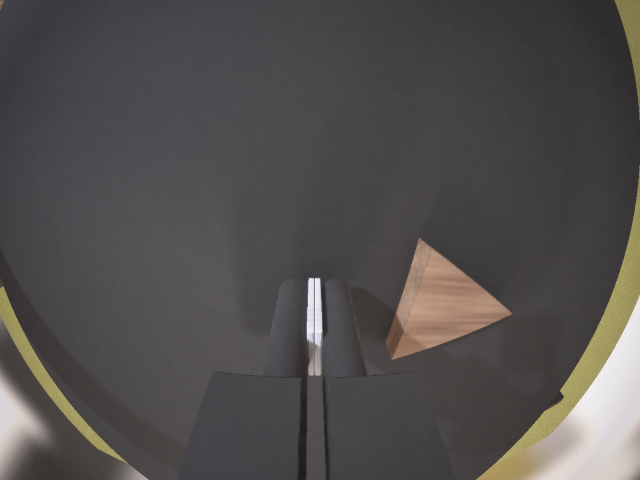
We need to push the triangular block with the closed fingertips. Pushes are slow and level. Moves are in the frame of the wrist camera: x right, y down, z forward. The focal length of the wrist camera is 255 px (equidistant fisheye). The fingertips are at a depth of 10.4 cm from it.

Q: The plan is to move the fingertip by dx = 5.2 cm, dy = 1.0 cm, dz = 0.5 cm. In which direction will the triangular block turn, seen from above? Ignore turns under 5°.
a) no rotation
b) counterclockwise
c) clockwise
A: b

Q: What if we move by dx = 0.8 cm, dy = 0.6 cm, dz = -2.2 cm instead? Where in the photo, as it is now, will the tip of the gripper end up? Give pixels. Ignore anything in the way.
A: [336, 332]

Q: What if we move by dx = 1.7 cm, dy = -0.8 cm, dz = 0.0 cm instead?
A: [354, 281]

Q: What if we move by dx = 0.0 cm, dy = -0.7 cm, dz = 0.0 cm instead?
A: [314, 283]
